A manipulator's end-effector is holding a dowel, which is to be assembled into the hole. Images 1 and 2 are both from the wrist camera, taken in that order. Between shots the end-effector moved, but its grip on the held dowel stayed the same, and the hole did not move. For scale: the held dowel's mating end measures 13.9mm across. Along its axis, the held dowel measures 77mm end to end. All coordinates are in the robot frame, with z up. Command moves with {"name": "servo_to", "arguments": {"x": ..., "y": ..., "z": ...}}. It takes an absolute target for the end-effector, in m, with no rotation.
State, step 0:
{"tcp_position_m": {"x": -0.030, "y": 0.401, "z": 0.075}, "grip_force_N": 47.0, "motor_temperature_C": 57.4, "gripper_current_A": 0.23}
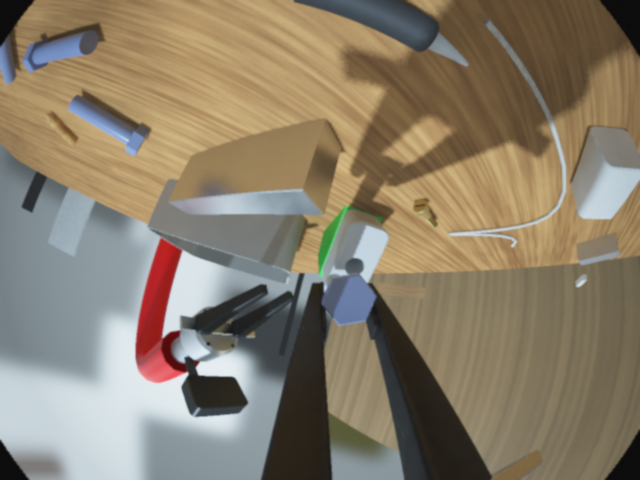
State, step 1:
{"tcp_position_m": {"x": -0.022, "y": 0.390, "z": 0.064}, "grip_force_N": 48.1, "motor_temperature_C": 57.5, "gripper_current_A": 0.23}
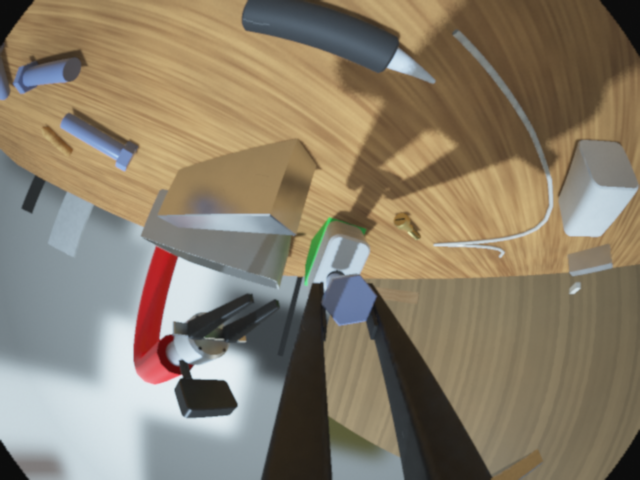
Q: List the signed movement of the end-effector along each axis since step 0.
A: {"x": 0.008, "y": -0.011, "z": -0.011}
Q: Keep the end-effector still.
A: {"name": "servo_to", "arguments": {"x": -0.022, "y": 0.390, "z": 0.064}}
